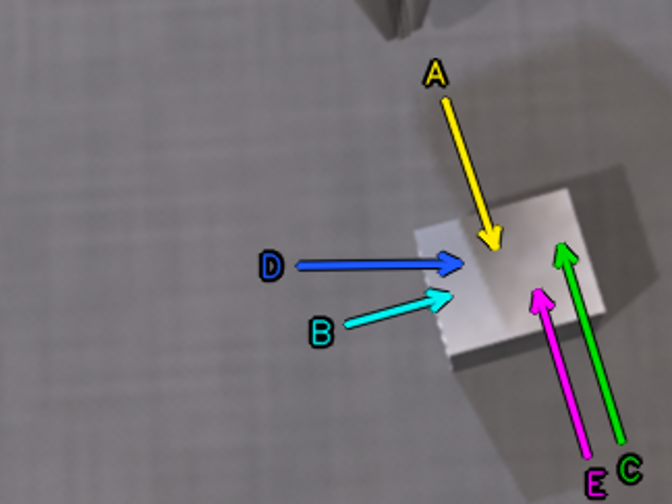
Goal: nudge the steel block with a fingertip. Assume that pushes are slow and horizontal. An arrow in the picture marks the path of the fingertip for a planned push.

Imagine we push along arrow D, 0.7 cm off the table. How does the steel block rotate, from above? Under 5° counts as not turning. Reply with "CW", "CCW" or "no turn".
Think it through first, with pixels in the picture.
The push goes from (299, 265) to (458, 263).
In the picture, it goes mostly right.
The center of mass is at (507, 284).
The push's line passes above the center of mass.
Pushing right, above the center of mass, turns it clockwise.
Answer: CW
